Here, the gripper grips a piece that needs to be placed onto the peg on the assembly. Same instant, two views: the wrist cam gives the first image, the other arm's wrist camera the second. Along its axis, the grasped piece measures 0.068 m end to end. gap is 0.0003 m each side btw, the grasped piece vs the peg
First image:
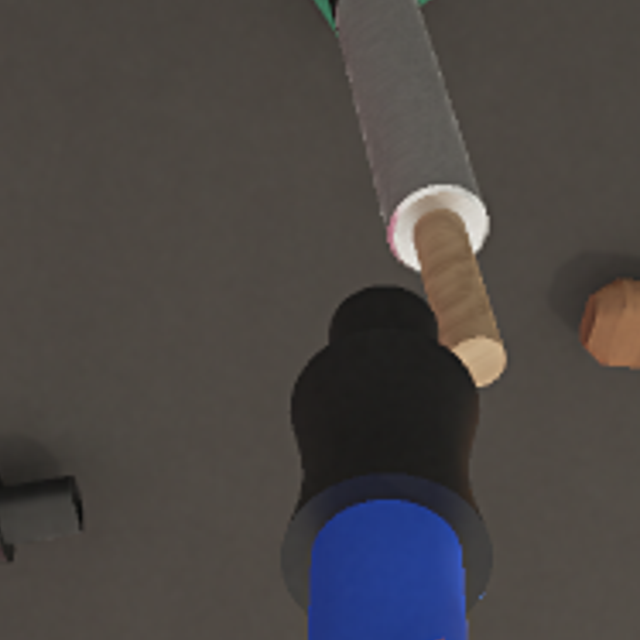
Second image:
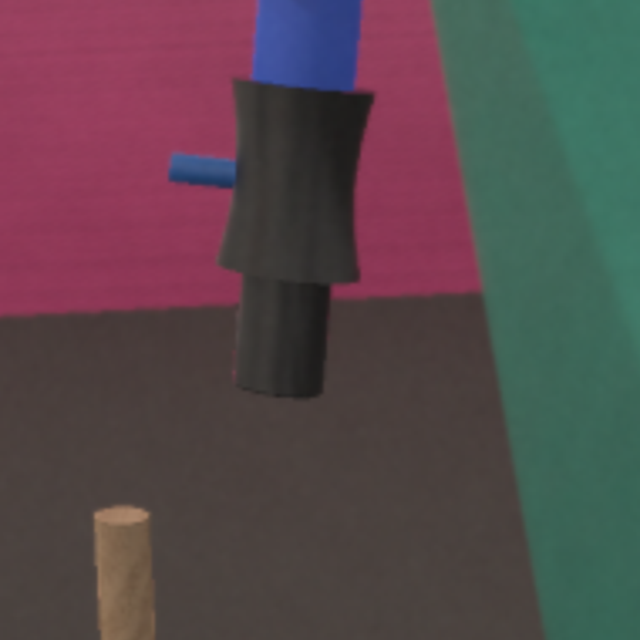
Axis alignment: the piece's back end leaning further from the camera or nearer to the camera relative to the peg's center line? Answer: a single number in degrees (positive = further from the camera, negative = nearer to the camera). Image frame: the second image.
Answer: 3
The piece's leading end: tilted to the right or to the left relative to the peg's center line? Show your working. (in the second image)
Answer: Leading end at [277, 388]
30 mm back along its center line: [298, 136]
If it were straight, that would be at [264, 136]
The difference has a component of 34.9 px to the right
At about 8.54 px/mm, that's 34.9 / 8.54 = 4.1 mm
Its back end leans asin(4.1 / 30) = 8° that way, so its leading end points to the left
Final answer: Left
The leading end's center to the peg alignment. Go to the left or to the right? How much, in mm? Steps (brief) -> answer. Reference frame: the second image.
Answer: Leading end at [277, 388], peg at [121, 515]
Gap along the axis ≈ 14.6 mm
Pushed straight on, it lands at [283, 511]
Its miss has a component of 162.3 px to the right
Scale that way ≈ 8.48 px/mm
Offset = 162.3 / 8.48 = 19.1 mm
Final answer: 19.1 mm left
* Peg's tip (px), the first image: [476, 362]
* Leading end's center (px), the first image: [384, 333]
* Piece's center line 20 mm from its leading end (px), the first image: [385, 449]
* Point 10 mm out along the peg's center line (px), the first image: [491, 418]
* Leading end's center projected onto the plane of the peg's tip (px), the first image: [365, 251]
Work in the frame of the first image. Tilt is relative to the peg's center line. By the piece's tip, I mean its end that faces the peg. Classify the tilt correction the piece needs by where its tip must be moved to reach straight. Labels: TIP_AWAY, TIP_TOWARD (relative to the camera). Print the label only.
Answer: TIP_TOWARD
